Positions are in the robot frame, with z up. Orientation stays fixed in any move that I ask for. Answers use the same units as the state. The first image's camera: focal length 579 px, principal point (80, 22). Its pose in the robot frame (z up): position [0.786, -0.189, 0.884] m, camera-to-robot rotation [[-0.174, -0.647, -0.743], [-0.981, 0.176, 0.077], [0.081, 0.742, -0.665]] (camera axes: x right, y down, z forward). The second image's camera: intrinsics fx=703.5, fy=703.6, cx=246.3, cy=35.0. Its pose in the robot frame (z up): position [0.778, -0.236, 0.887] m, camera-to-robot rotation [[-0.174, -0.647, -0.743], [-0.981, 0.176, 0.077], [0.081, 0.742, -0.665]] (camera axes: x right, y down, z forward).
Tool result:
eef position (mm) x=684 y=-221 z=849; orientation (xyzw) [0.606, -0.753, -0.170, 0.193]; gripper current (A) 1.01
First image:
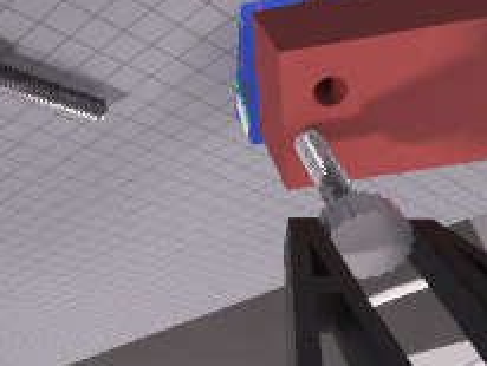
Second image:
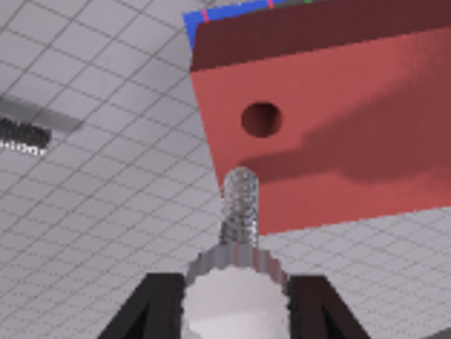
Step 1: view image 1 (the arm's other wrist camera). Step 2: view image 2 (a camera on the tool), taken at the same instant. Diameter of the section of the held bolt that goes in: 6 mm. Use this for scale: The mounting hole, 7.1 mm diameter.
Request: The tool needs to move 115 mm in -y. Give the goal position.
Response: x=684 y=-336 z=849
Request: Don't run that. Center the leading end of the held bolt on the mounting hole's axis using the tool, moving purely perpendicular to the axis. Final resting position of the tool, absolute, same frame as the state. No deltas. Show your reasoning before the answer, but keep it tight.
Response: Now at x=684 y=-221 z=849
Move by x=9 y=-6 z=-4
x: 684 + 9 = 693
y: -221 - 6 = -227
z: 849 - 4 = 845
So: x=693 y=-227 z=845
